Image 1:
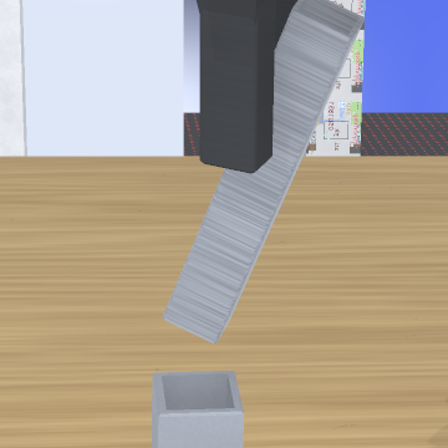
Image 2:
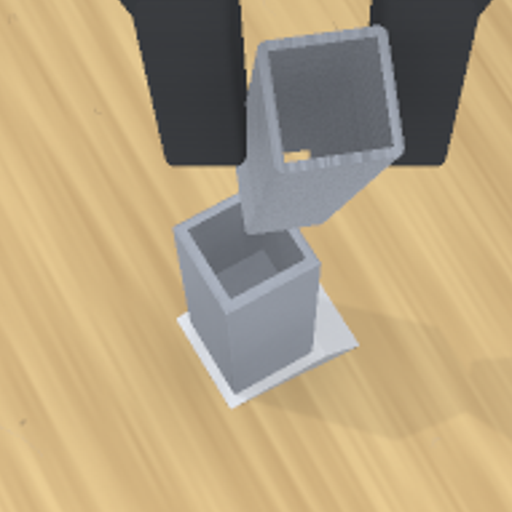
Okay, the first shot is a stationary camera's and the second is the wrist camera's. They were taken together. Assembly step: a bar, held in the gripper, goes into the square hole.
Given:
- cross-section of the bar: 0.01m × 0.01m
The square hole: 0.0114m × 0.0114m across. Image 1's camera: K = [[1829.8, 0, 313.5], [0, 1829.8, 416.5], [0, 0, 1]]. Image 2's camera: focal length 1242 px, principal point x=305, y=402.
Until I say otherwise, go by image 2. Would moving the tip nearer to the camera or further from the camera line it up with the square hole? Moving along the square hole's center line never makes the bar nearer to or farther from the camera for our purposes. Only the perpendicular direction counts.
nearer

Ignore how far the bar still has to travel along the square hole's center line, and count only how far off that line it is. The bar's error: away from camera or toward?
Away from the camera.

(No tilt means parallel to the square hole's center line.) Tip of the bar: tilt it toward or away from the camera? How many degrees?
Toward, 19°

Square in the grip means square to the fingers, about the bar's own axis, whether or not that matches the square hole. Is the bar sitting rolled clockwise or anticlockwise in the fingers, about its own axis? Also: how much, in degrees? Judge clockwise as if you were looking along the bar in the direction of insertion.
9° anticlockwise

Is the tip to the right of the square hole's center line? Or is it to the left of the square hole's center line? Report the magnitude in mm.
4 mm right

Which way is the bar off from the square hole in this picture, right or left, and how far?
Right, 4 mm

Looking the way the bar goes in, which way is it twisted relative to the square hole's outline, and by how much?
Clockwise, 21°

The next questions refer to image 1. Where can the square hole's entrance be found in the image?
x=197, y=391

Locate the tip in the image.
x=196, y=318

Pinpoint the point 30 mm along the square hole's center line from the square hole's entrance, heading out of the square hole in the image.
x=201, y=230

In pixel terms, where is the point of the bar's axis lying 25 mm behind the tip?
x=249, y=195

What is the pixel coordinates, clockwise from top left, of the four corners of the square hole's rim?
x=161, y=375, x=227, y=373, x=234, y=408, x=166, y=410

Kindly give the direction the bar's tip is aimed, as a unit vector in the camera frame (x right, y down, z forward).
[-0.37, 0.75, 0.54]

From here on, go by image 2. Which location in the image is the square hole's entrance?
x=246, y=244

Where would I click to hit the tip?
x=280, y=189

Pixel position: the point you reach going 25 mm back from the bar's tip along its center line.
x=296, y=160

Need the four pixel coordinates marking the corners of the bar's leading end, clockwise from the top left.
x=233, y=154, x=314, y=142, x=326, y=223, x=246, y=235

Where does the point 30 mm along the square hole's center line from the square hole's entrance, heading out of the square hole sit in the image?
x=241, y=133

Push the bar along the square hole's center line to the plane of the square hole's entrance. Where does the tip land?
x=279, y=227

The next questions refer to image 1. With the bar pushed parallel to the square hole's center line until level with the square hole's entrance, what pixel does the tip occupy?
x=195, y=376
